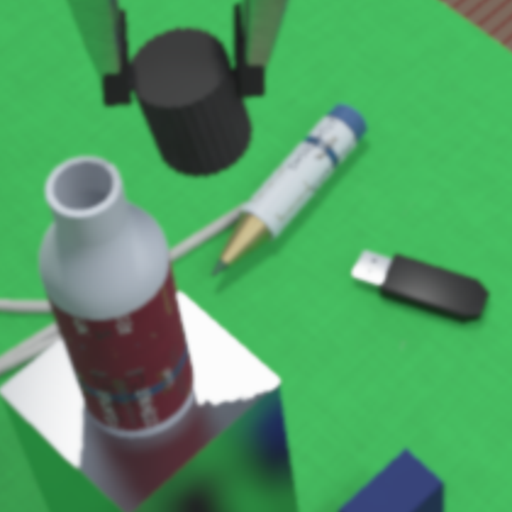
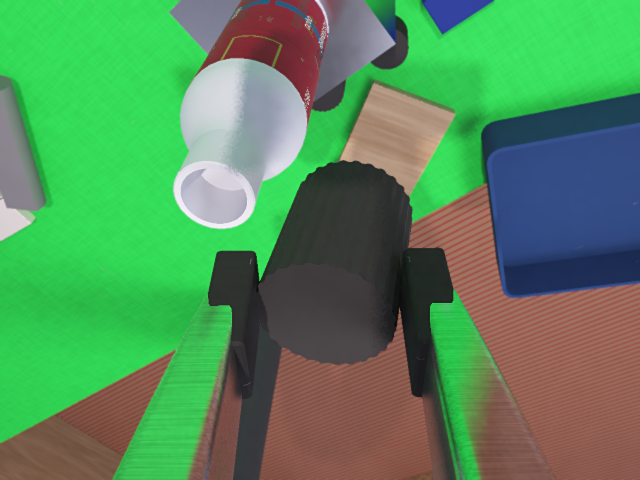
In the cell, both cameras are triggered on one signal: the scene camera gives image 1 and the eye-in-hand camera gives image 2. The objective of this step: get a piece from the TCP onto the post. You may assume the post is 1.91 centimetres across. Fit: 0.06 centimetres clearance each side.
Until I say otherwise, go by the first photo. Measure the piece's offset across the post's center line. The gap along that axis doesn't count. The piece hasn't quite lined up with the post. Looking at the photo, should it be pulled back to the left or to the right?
It should be pulled back to the left.
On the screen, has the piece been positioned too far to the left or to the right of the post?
It has been positioned too far to the right.
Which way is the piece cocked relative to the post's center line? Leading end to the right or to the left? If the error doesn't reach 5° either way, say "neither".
right
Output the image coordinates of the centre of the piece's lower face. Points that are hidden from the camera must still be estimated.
[205, 137]
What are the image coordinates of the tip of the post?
[83, 185]
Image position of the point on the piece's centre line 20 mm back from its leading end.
[188, 92]
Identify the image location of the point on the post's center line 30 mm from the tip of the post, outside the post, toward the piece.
[63, 116]
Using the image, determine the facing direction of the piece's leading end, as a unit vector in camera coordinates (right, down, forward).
[0.07, 0.60, 0.80]
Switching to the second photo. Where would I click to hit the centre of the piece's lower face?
[353, 211]
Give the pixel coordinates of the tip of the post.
[213, 197]
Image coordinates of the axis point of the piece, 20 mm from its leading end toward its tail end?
[335, 275]
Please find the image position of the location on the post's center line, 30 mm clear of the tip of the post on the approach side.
[177, 288]
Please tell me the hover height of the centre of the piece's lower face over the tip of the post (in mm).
8.6
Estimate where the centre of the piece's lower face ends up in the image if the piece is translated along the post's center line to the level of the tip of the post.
[355, 187]
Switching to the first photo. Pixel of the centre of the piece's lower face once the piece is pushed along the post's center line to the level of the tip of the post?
[209, 157]
